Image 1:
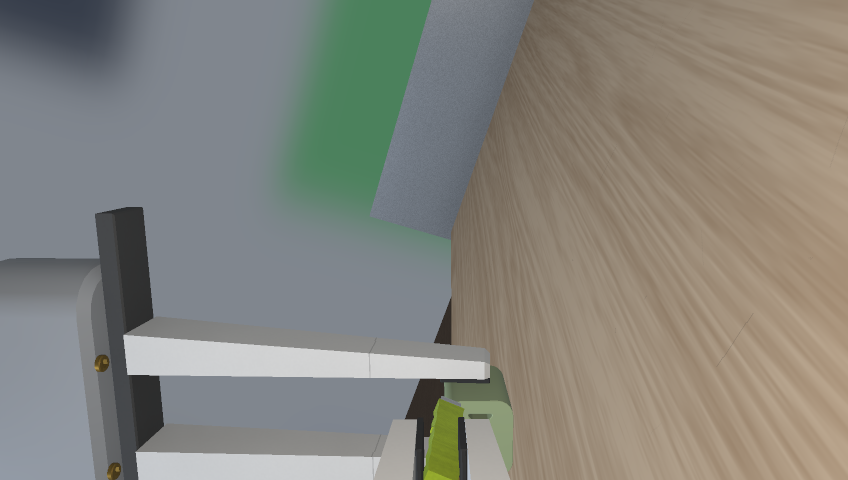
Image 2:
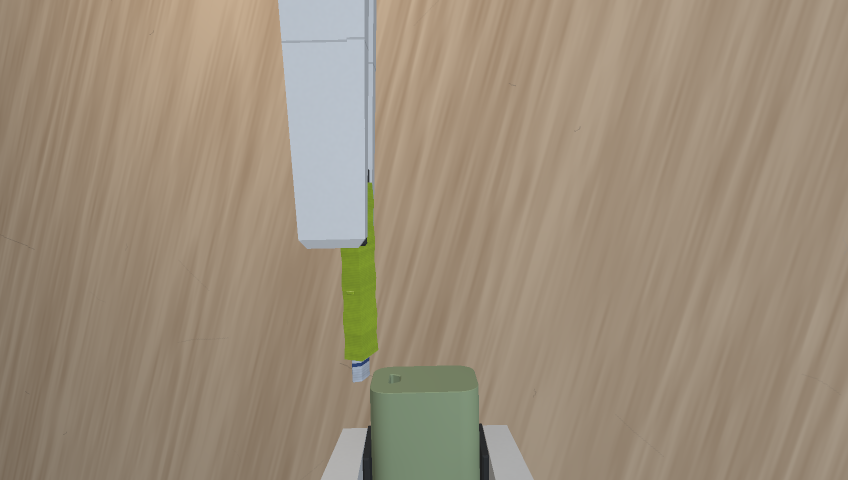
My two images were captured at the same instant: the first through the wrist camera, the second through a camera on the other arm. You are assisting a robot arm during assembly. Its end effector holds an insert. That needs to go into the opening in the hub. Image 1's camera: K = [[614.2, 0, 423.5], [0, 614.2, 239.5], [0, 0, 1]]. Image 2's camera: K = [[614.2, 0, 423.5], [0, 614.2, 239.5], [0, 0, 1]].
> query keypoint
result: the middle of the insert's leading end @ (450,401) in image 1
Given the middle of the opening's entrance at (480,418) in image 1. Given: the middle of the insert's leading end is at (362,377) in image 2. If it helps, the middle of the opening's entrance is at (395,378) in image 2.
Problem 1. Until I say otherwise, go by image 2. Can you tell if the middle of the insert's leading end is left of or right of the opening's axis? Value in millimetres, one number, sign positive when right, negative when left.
-6.5
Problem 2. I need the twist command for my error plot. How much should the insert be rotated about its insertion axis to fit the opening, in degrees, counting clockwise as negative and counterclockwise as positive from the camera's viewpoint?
22°
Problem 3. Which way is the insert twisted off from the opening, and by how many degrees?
Clockwise, 22°
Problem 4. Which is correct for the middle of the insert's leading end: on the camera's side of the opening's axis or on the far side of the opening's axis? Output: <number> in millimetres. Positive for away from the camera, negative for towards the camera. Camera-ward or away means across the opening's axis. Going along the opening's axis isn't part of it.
-7.6
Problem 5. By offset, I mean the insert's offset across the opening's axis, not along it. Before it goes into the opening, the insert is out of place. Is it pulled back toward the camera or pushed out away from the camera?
Pulled back
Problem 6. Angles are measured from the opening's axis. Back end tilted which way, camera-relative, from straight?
Toward the camera.
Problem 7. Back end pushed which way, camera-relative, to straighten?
Away from the camera.
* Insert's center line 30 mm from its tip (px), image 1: (442,462)
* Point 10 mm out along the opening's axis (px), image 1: (483,436)
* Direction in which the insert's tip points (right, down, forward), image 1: [0.10, -0.18, 0.98]
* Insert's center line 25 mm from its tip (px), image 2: (358,251)
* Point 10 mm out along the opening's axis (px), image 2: (393,331)
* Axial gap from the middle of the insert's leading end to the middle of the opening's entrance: 2.7 mm
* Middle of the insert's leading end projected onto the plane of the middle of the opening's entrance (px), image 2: (362,391)
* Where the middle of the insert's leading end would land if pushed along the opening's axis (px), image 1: (449,397)
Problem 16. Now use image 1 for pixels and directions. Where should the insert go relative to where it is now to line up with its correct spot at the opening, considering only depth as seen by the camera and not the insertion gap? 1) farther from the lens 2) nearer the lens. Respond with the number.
1
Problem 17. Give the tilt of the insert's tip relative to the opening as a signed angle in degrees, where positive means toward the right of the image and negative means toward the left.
+4°
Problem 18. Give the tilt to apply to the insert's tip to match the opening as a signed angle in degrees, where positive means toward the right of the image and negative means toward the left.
-4°
